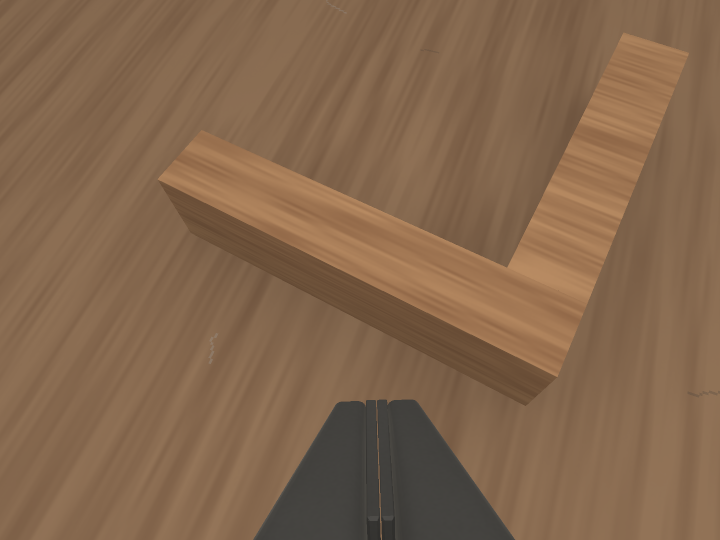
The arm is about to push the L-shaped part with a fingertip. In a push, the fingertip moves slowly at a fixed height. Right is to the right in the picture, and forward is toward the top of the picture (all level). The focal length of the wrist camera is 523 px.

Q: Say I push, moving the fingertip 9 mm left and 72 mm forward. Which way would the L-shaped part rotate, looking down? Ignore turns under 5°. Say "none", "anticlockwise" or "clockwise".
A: clockwise

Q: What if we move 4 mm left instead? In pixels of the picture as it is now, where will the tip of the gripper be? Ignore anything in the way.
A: [359, 419]

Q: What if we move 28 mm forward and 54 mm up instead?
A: [372, 165]

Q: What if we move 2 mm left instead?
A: [367, 419]

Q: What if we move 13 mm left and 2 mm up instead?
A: [316, 418]
